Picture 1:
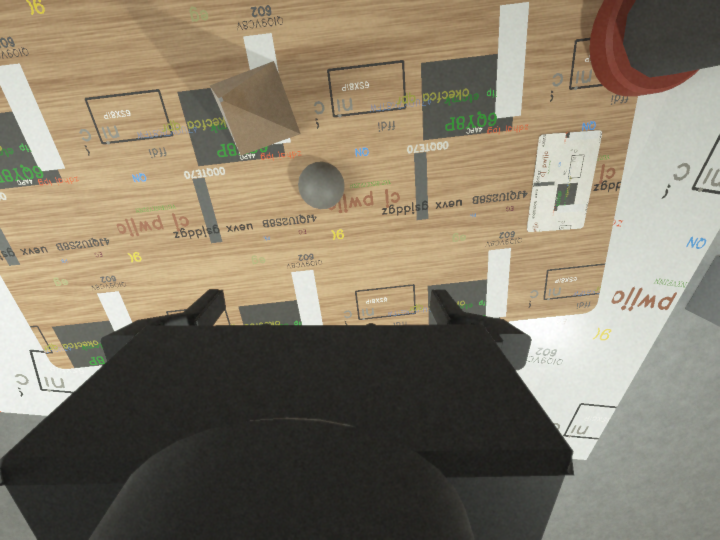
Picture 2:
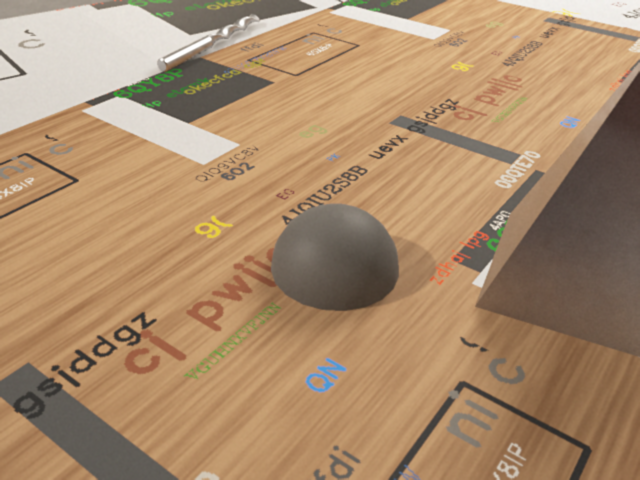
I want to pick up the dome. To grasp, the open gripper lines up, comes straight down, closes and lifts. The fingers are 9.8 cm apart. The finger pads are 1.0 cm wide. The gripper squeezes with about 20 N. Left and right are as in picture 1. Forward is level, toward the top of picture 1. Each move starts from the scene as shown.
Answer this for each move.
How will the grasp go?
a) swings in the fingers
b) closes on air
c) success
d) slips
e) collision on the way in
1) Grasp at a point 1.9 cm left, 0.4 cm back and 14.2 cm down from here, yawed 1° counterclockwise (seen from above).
b
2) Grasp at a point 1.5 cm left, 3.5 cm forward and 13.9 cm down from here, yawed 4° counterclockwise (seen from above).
d
